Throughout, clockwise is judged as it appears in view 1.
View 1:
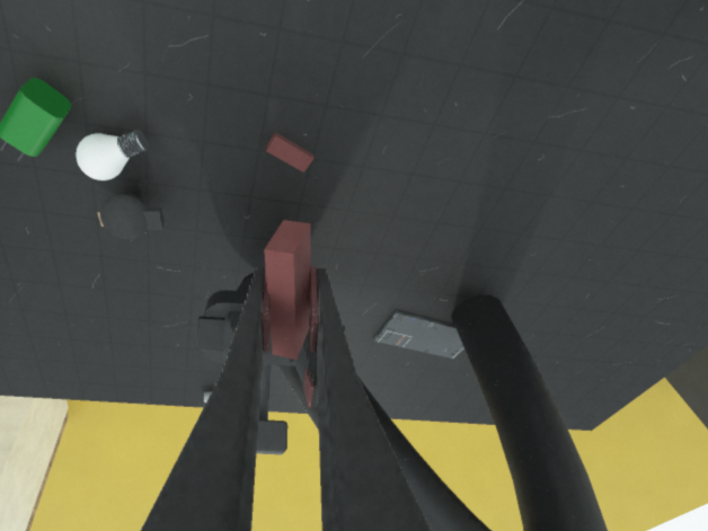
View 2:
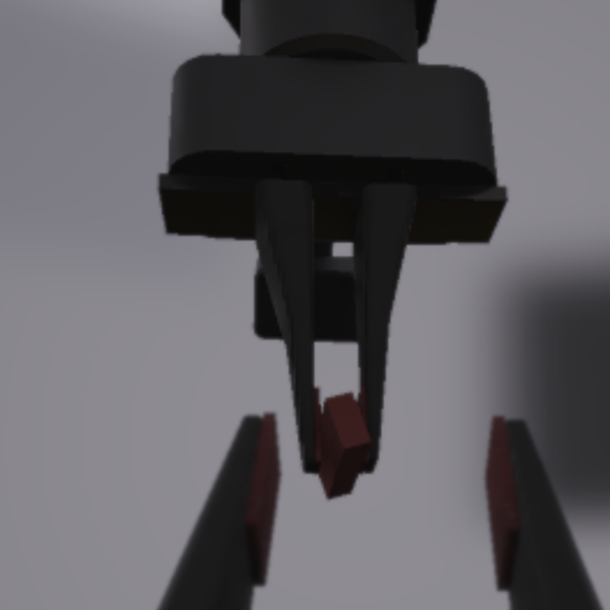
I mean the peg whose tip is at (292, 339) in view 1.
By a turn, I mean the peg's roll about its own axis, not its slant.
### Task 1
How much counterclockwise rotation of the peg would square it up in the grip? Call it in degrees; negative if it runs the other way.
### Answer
+17

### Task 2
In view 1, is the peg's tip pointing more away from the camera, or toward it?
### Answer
away

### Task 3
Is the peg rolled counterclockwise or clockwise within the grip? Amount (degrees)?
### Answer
17 degrees clockwise

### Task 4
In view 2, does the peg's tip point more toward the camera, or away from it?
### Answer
toward
